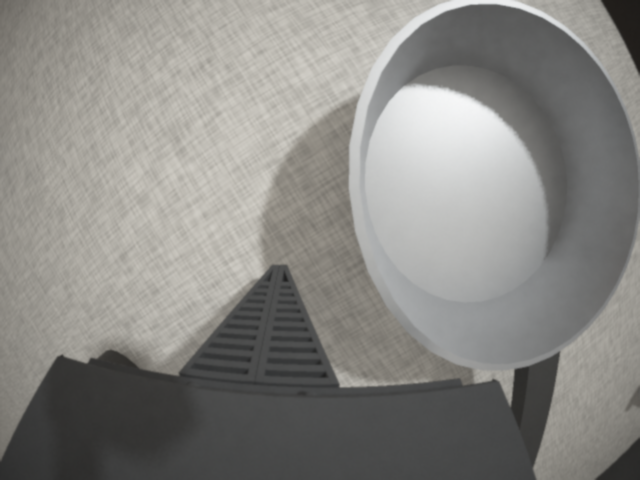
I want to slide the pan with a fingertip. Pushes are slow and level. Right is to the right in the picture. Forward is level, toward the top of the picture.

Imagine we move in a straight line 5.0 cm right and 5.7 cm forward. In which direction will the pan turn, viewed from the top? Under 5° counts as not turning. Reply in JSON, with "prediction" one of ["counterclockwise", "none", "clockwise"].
{"prediction": "clockwise"}

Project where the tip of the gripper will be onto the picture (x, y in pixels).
(386, 157)
